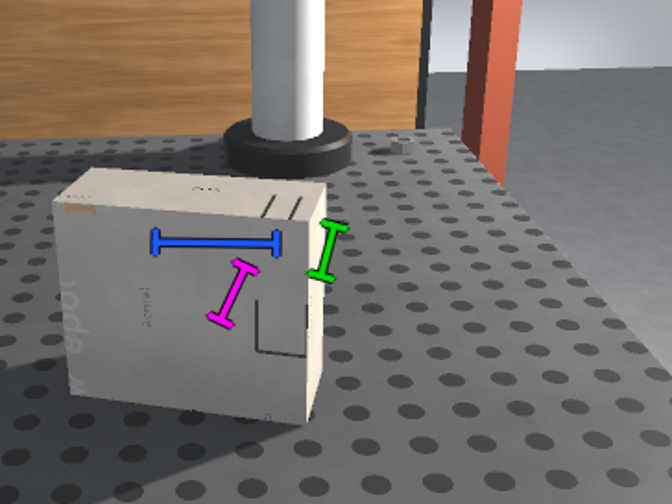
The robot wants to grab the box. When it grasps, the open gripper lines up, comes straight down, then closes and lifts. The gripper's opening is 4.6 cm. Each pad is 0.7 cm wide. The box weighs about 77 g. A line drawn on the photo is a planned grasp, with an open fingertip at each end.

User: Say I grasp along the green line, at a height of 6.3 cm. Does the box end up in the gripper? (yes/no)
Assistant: no
